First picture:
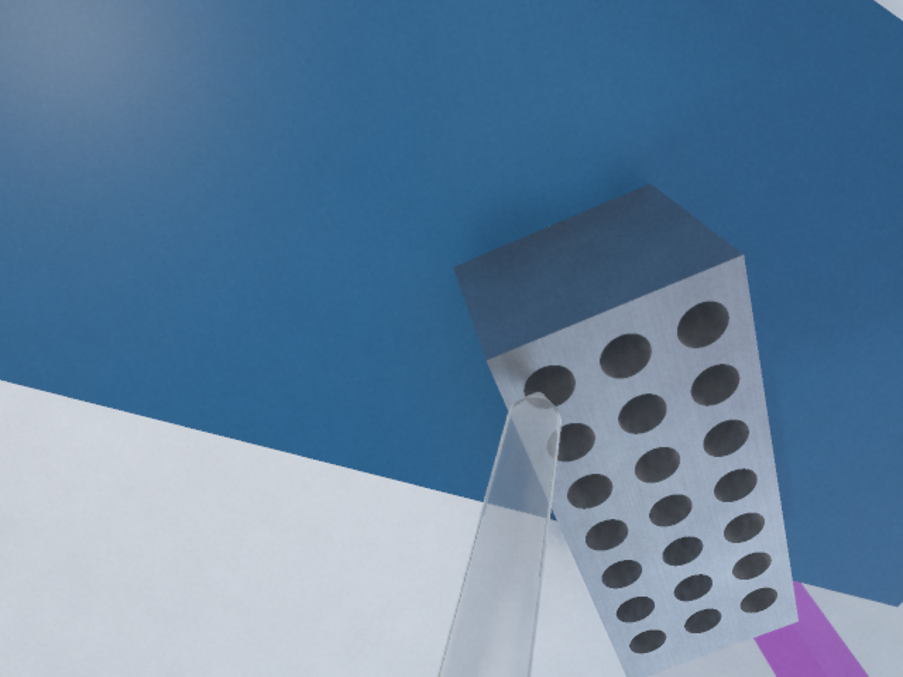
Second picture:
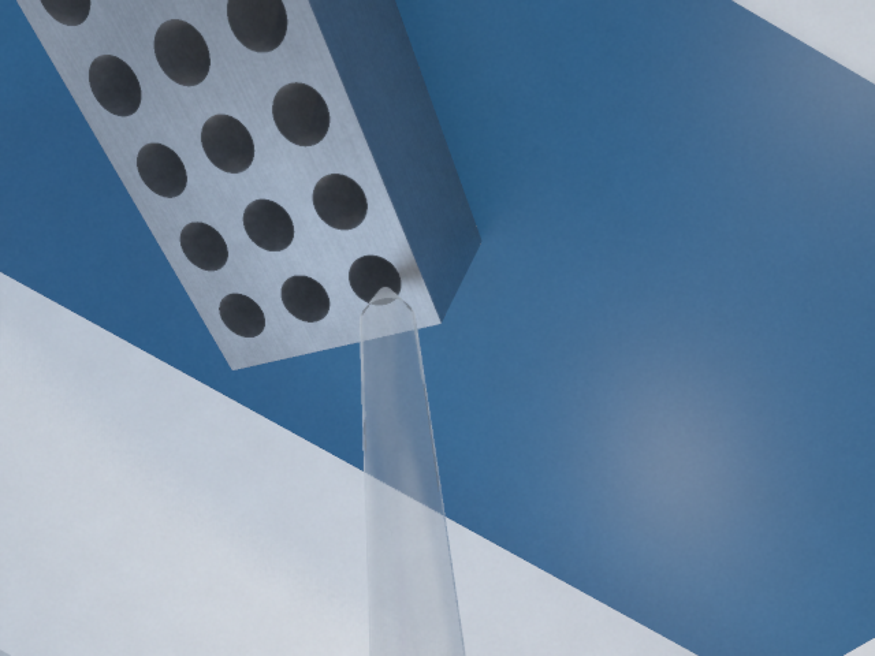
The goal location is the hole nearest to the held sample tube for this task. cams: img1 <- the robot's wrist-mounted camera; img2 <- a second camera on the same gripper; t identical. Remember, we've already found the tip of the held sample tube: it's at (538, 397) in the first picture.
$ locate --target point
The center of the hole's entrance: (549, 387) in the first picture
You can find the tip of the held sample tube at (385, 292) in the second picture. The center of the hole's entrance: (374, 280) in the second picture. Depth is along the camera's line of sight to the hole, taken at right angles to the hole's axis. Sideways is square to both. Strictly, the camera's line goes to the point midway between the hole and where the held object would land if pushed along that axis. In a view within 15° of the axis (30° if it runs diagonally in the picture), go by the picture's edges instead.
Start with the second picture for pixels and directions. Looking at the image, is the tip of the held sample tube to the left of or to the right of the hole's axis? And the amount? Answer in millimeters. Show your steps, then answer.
Tip at (385, 292), hole at (374, 280)
Gap along the axis ≈ 4.5 mm
Pushed straight in, it lands at (391, 284)
Its miss has a component of 15.4 px to the right
Scale that way ≈ 4.15 px/mm
Offset = 15.4 / 4.15 = 3.7 mm
=> Right, 3.7 mm
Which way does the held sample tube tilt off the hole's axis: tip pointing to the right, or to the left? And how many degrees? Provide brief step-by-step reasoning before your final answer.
Tip at (385, 292)
50 mm back along its center line: (399, 454)
If it were straight, that would be at (293, 422)
The difference has a component of 105.2 px to the right
At about 5.8 px/mm, that's 105.2 / 5.8 = 18.1 mm
Its back end leans asin(18.1 / 50) = 21° that way, so its tip points to the left
=> Left, 21 deg
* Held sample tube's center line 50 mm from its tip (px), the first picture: (512, 530)
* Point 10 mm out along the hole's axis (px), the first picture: (561, 411)
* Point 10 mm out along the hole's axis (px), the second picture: (360, 299)
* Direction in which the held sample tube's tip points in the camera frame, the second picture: [-0.11, -0.61, 0.79]
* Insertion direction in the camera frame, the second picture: [0.24, -0.49, 0.84]
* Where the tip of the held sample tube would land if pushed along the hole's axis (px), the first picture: (533, 387)
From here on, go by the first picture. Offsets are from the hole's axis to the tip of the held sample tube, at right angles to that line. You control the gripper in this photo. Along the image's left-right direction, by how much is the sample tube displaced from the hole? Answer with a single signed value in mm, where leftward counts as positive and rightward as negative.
+3.6 mm
